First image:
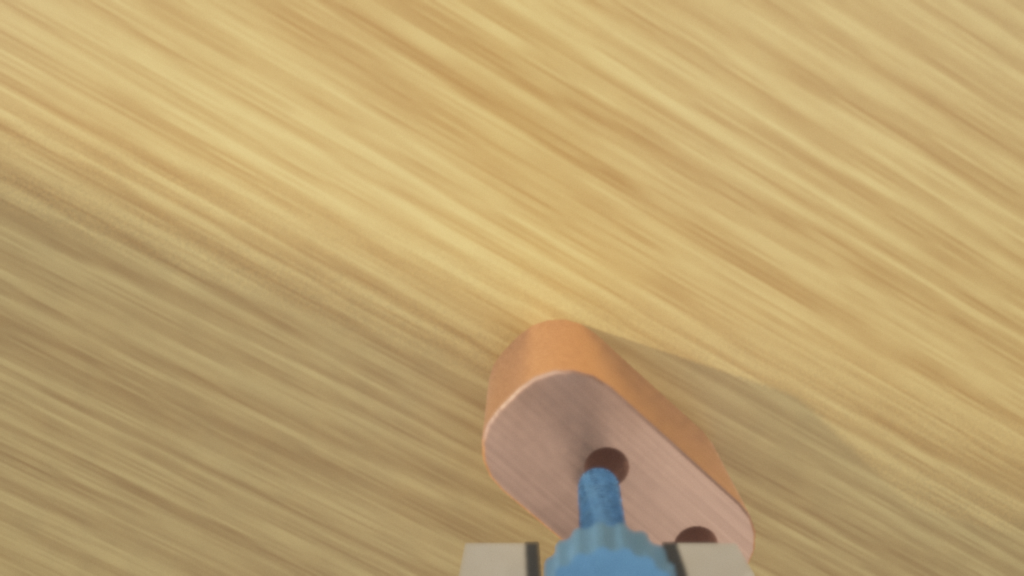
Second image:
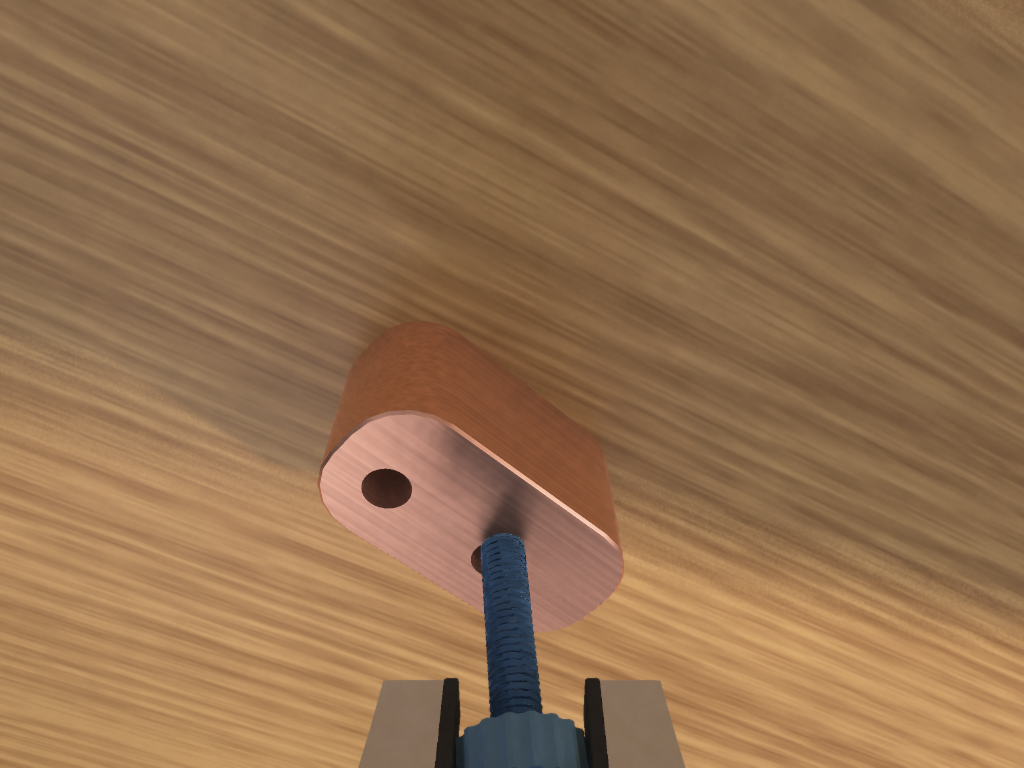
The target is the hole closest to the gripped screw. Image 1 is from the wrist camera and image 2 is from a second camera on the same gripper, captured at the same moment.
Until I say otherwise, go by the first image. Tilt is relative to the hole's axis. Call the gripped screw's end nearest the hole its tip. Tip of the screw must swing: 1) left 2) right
1
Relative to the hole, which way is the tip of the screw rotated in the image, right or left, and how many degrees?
Right, 2 degrees
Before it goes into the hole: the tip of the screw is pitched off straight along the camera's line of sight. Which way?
Away from the lens
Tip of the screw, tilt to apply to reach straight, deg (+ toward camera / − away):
8°
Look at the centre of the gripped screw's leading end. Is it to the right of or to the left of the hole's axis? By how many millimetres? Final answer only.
Left, 2 mm
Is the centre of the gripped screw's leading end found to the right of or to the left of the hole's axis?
Left
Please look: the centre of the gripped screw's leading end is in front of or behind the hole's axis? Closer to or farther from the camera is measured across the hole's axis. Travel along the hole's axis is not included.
Behind
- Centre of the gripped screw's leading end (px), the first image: [598, 487]
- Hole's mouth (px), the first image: [606, 467]
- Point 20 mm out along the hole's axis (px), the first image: [624, 551]
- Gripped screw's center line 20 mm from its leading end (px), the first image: [605, 553]
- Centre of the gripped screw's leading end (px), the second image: [502, 546]
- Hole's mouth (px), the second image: [494, 559]
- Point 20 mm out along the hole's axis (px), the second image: [493, 682]
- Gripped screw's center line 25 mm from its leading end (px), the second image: [517, 725]
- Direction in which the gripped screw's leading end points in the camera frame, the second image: [-0.08, -0.63, 0.77]
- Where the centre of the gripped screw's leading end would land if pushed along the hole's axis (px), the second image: [502, 544]
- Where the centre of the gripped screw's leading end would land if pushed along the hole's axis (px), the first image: [598, 485]
